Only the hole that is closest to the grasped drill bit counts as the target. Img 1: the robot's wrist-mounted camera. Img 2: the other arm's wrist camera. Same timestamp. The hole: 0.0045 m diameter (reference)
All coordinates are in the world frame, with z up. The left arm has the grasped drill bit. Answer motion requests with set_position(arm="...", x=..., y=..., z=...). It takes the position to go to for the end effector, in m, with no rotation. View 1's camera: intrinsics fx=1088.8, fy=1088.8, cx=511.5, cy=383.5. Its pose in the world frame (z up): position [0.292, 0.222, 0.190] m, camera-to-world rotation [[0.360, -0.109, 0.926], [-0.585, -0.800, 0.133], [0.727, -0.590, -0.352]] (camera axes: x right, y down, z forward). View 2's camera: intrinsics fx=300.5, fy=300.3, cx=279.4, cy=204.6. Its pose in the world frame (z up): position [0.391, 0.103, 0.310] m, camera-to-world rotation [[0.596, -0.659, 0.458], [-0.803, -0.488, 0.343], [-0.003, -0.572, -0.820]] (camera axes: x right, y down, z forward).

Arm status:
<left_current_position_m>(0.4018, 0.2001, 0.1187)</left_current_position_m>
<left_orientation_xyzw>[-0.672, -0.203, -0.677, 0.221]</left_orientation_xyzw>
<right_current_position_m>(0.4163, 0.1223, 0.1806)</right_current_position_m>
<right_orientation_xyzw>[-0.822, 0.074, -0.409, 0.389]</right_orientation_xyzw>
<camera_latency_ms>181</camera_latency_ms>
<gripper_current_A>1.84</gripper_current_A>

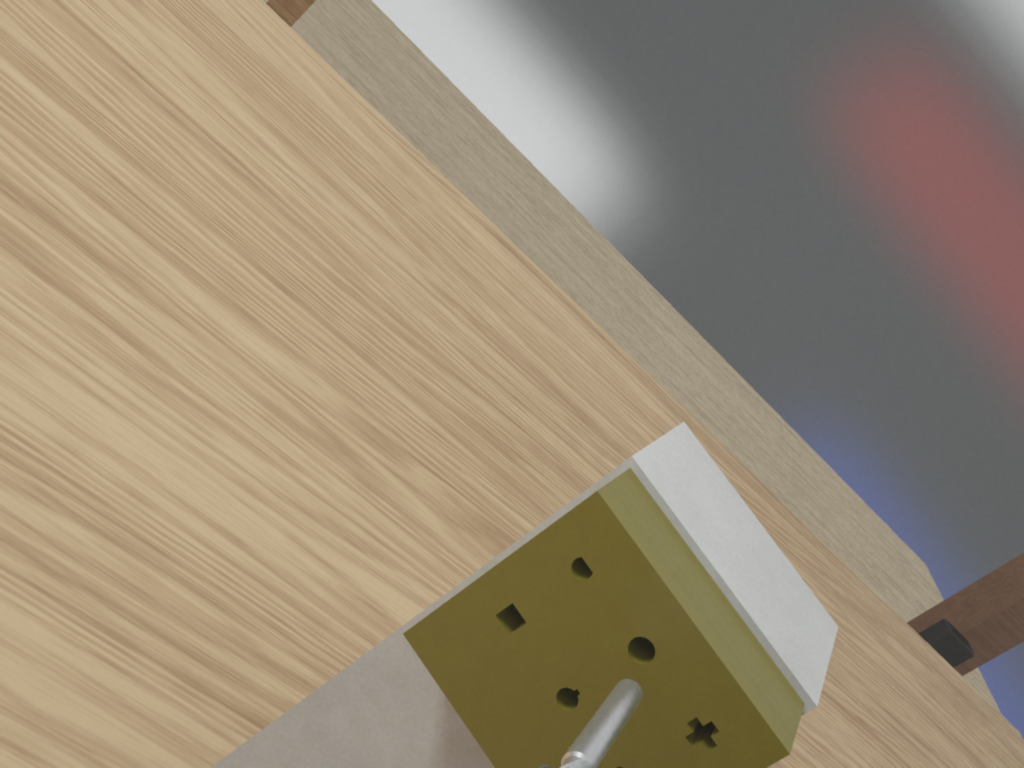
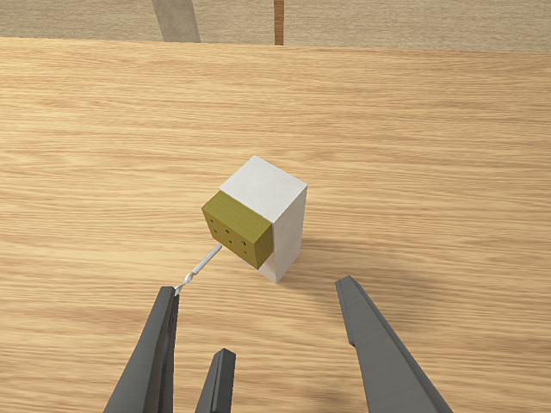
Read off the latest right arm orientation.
[-0.822, 0.074, -0.409, 0.389]
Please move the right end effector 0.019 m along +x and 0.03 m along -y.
set_position(arm="right", x=0.4353, y=0.0923, z=0.1806)
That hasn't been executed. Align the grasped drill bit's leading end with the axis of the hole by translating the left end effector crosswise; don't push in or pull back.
set_position(arm="left", x=0.4018, y=0.2027, z=0.1195)
